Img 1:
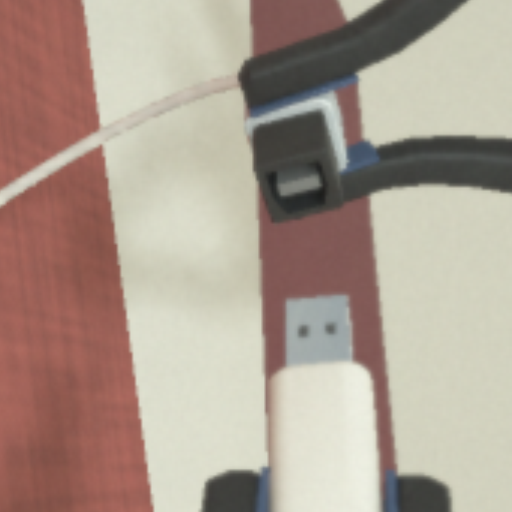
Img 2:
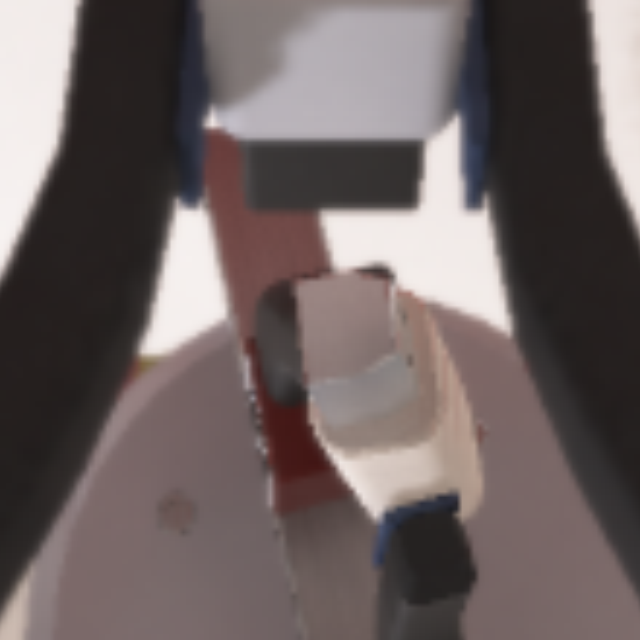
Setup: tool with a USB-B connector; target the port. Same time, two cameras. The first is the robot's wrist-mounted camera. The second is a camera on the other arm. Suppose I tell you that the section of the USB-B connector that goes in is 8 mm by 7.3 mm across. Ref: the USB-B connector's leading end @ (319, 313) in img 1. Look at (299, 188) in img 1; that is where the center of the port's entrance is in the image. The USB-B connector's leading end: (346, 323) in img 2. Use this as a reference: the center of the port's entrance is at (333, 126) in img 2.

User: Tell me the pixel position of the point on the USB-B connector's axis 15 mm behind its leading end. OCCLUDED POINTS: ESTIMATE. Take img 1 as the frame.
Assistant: (322, 407)
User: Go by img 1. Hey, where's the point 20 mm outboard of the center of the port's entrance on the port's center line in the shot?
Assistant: (304, 265)
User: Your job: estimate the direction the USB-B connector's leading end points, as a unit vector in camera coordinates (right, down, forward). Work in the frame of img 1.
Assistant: [-0.03, -0.78, 0.63]
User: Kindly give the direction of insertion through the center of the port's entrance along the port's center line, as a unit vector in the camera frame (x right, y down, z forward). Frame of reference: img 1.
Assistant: [-0.06, -0.64, 0.76]
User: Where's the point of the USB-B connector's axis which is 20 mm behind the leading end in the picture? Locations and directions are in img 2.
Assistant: (387, 396)
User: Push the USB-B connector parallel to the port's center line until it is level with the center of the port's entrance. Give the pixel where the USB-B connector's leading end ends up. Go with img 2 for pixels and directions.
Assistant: (351, 146)
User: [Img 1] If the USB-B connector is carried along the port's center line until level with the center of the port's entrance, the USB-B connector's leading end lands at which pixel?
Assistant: (309, 192)
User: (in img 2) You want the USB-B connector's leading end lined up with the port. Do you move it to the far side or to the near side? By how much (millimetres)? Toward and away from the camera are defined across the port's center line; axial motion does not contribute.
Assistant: 1 mm to the far side
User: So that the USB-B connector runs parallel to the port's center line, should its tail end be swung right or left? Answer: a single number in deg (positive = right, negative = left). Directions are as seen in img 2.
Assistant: -10
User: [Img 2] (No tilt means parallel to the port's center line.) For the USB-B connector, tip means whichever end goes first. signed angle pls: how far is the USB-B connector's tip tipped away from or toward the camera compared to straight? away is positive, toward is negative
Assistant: -4°
